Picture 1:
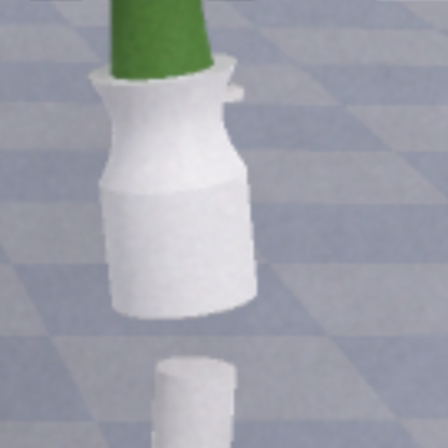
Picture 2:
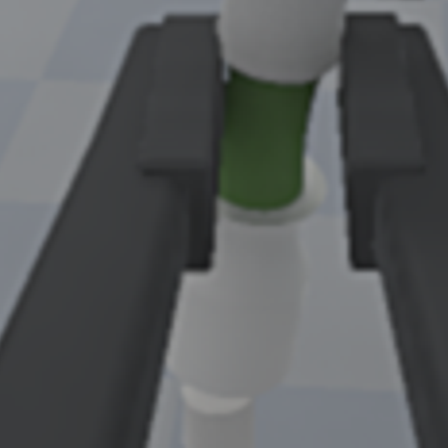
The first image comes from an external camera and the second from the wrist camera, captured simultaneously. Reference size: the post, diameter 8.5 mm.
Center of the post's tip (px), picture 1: (195, 368)
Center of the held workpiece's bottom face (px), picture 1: (184, 300)
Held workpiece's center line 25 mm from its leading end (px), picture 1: (161, 63)
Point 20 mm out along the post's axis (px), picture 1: (206, 181)
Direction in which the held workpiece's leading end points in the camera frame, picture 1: [0.11, 0.92, 0.38]
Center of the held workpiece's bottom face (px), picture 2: (227, 349)
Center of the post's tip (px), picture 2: (218, 387)
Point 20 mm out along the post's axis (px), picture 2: (214, 250)
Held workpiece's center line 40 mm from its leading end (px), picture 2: (275, 58)
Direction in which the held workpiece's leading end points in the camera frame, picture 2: [-0.14, 0.89, 0.43]
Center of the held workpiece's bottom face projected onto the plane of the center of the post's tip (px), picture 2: (228, 396)
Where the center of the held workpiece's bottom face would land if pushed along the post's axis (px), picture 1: (181, 364)
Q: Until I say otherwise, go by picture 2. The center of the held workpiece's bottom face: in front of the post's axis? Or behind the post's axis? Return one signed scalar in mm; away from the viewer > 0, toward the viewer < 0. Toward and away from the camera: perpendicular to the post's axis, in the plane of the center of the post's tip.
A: -1.5
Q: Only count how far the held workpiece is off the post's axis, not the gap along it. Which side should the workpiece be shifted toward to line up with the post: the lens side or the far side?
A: the far side
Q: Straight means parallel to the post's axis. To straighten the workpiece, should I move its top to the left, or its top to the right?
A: Top to the left
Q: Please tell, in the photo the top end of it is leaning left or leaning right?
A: right
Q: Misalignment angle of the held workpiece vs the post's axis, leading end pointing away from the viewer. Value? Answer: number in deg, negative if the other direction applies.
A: 3
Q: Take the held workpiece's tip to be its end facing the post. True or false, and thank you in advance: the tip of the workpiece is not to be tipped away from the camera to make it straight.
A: True
